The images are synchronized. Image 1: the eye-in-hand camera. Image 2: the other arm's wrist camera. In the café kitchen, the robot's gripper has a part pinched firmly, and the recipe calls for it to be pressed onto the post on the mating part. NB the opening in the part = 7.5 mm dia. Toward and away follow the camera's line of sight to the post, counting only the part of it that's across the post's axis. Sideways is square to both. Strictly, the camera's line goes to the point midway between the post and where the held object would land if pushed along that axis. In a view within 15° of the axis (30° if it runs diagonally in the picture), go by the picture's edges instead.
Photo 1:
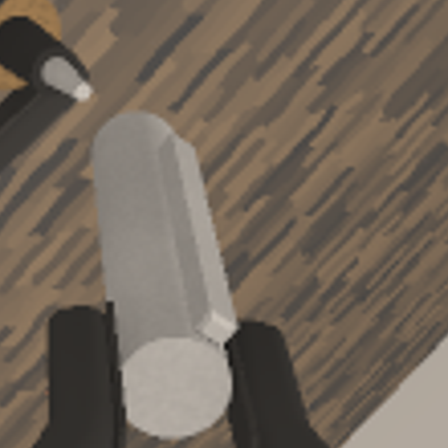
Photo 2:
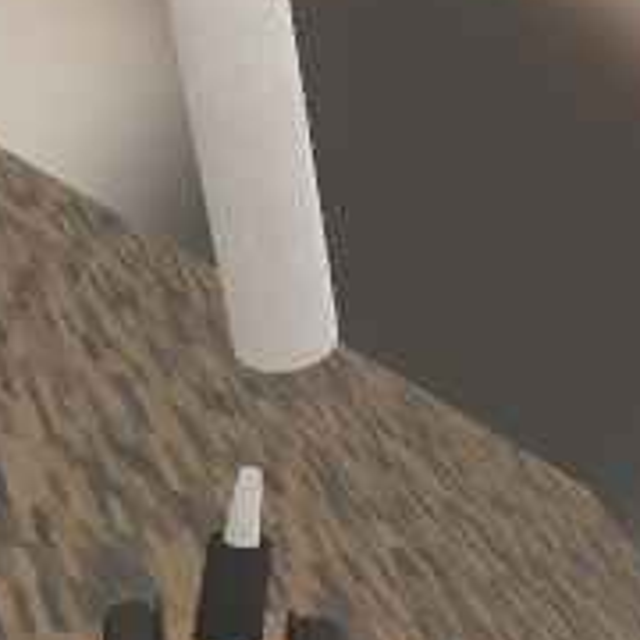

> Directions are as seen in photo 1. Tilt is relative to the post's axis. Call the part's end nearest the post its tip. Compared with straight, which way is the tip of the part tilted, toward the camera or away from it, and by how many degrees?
Away from the camera, 21.4°
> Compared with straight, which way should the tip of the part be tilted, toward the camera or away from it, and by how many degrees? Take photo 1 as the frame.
Toward the camera, 21.4°
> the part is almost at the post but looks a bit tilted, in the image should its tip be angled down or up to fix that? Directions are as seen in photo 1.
its tip should be angled down.
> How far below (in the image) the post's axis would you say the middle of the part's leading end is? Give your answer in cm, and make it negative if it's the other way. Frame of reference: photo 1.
0.2
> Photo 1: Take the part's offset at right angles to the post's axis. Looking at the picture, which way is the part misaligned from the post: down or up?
Down
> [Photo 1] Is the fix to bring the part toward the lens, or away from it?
Toward the lens, 1 mm.
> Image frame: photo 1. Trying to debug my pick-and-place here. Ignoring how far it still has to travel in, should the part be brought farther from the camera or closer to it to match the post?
Closer
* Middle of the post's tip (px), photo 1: (83, 92)
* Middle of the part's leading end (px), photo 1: (135, 151)
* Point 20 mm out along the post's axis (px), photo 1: (170, 156)
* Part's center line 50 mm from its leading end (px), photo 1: (171, 371)
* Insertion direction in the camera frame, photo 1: [-0.52, -0.38, 0.76]
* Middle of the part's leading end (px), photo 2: (286, 343)
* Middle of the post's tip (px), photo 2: (250, 470)
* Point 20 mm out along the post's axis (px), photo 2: (279, 265)
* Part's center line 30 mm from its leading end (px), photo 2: (235, 45)
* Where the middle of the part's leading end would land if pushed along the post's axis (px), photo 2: (267, 477)
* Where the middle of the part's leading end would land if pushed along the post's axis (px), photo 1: (80, 109)
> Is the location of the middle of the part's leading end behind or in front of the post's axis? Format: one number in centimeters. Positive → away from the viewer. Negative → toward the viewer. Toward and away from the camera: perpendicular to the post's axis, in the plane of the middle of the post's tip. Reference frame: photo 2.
-0.1
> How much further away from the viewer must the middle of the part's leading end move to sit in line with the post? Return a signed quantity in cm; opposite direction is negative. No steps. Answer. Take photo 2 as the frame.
0.1
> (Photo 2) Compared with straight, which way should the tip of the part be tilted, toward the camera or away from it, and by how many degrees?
Toward the camera, 21.6°
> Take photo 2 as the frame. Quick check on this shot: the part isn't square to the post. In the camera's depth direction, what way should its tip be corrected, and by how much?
Toward the camera, 21.6°
